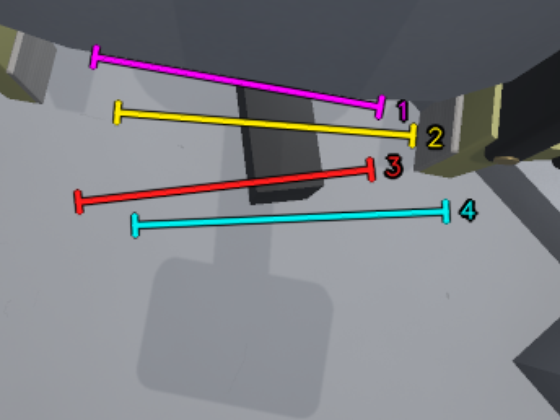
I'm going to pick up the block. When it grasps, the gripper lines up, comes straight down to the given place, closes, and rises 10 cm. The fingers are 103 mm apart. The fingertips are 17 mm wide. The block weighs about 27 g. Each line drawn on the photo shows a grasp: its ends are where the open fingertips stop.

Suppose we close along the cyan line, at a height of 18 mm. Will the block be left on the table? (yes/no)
yes
